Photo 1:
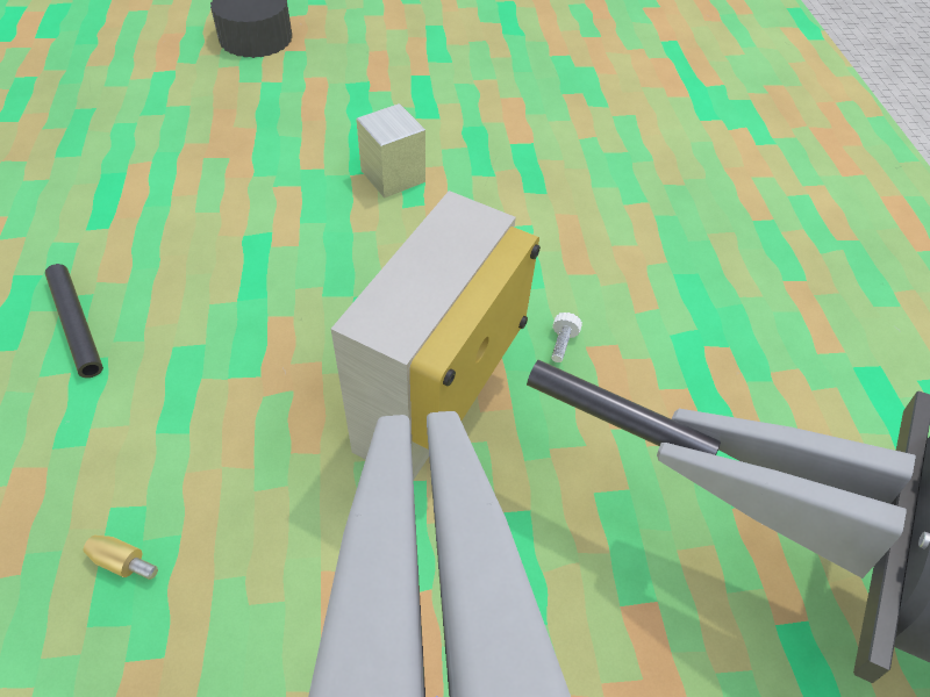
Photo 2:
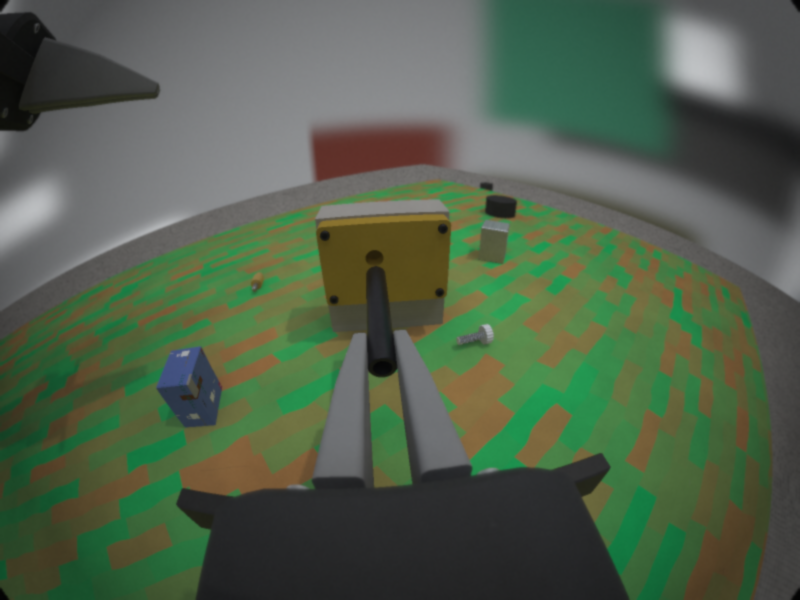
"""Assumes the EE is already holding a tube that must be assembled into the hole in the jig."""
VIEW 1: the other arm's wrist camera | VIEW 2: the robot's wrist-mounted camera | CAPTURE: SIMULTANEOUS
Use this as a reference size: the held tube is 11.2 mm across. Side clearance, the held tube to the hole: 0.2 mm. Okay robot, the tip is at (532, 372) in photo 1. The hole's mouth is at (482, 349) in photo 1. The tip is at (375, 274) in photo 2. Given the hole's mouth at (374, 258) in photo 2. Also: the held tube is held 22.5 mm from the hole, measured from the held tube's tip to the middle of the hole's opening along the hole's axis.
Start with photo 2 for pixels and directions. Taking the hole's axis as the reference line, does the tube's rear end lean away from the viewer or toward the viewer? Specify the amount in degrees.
0°
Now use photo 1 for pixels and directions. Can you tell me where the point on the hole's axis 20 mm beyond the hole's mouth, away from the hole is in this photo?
(527, 370)
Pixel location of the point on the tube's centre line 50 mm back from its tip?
(653, 427)
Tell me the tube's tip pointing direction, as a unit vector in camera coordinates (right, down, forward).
[-0.88, -0.40, 0.26]
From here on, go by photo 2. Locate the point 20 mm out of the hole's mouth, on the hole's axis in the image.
(375, 272)
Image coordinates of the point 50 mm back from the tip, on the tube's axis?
(379, 329)
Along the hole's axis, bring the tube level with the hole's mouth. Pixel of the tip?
(374, 258)
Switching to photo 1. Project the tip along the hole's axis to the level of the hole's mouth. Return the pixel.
(482, 349)
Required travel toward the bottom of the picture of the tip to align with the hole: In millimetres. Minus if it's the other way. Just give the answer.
0
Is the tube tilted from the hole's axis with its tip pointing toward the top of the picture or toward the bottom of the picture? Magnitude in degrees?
0°
